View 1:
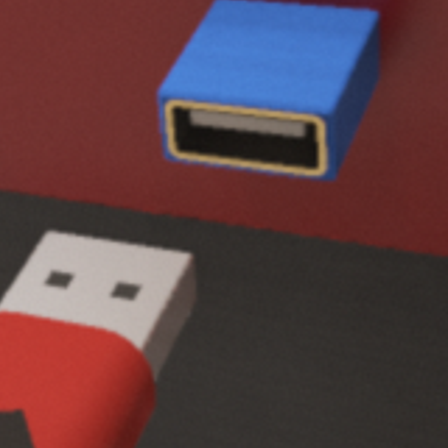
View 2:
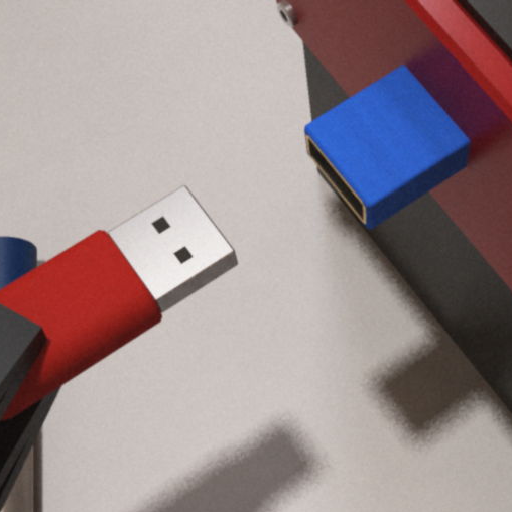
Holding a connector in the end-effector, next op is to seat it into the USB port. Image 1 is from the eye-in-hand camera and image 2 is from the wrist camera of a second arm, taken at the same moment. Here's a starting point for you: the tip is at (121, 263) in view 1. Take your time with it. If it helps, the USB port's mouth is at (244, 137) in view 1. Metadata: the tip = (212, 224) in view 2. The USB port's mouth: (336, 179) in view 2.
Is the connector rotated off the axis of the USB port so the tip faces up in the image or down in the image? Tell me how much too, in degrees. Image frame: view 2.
0 degrees

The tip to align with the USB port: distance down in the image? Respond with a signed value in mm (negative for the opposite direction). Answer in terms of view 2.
3.7

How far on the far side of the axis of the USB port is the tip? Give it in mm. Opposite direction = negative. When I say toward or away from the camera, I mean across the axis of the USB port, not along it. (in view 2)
3.7

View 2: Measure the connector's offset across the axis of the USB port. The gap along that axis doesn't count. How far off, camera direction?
3.7 mm too far from the camera.

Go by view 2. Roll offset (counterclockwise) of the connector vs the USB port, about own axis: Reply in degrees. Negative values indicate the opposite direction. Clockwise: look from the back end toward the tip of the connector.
0

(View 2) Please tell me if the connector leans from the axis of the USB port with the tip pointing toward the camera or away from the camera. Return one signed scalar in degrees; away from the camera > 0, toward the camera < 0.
1
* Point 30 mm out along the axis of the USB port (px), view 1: (119, 371)
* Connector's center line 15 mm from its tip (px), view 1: (48, 389)
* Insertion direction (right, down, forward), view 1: [0.45, -0.53, 0.72]
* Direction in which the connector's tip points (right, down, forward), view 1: [0.45, -0.53, 0.72]
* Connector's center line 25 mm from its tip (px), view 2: (44, 329)
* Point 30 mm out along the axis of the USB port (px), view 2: (141, 303)
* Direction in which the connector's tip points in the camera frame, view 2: [0.80, -0.55, 0.25]
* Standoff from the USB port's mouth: 16.5 mm
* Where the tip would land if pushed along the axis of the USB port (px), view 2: (315, 158)
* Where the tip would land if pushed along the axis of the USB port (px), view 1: (188, 147)

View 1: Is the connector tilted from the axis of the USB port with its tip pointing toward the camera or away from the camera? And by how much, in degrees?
0 degrees
